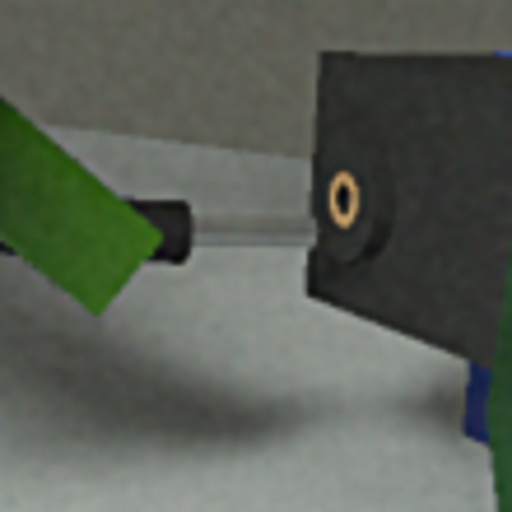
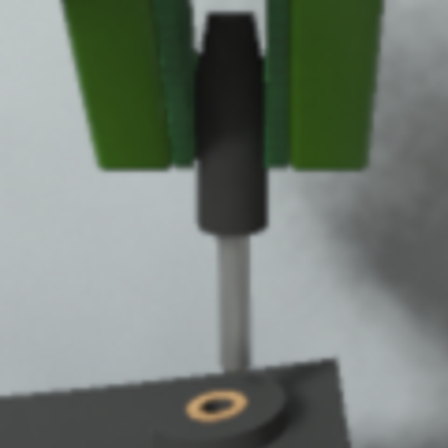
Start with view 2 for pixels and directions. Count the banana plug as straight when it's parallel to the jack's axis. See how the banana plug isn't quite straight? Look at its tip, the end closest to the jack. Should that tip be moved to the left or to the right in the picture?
Right
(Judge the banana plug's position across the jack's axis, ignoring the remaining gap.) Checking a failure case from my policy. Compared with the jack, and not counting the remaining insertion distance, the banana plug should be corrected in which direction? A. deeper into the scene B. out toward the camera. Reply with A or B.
B
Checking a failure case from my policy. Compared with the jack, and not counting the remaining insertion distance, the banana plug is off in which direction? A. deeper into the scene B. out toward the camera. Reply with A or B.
A
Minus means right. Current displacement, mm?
-3.0 mm
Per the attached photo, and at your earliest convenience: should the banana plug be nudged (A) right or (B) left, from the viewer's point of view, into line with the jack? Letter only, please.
B
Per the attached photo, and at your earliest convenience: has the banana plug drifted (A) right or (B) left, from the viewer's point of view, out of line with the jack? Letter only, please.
A
